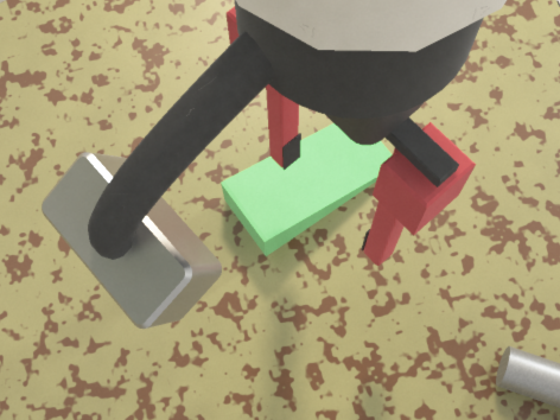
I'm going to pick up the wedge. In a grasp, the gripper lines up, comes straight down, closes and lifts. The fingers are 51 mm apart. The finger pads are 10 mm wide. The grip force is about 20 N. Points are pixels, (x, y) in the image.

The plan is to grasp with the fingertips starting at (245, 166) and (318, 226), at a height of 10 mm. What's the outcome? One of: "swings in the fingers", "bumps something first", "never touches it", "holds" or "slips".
holds
